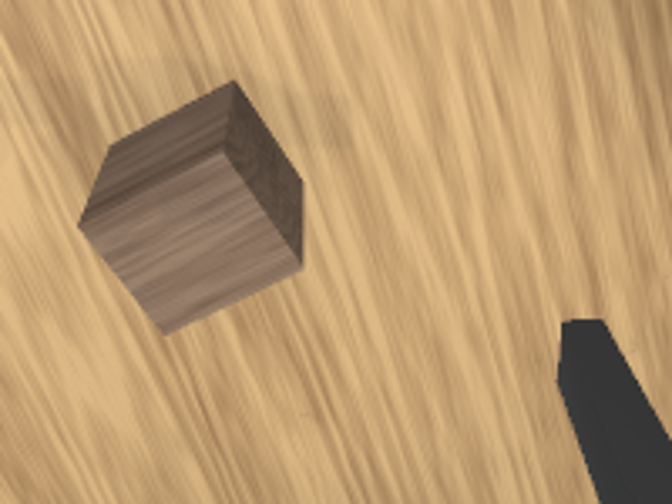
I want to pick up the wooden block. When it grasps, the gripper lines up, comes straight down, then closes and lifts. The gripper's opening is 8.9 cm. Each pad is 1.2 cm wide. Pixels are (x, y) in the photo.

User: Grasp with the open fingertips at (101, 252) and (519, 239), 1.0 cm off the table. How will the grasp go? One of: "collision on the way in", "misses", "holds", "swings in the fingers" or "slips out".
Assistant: slips out
